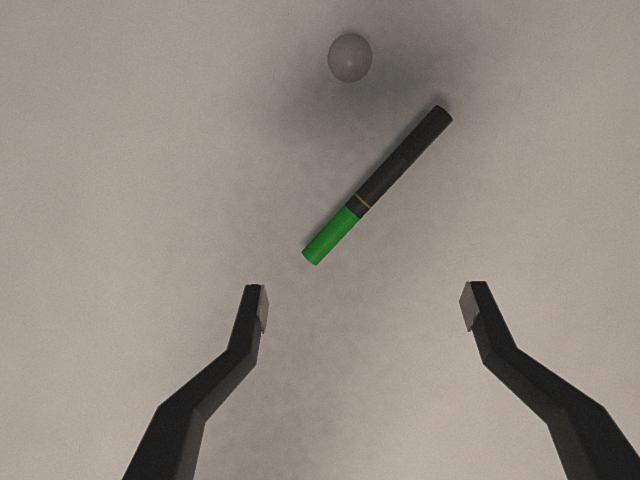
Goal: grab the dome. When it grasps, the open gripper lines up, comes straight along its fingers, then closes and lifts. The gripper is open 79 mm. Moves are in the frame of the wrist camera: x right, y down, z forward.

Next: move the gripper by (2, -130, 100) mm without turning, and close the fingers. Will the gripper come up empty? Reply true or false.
true

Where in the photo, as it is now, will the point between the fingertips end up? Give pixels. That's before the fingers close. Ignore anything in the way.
(348, 81)
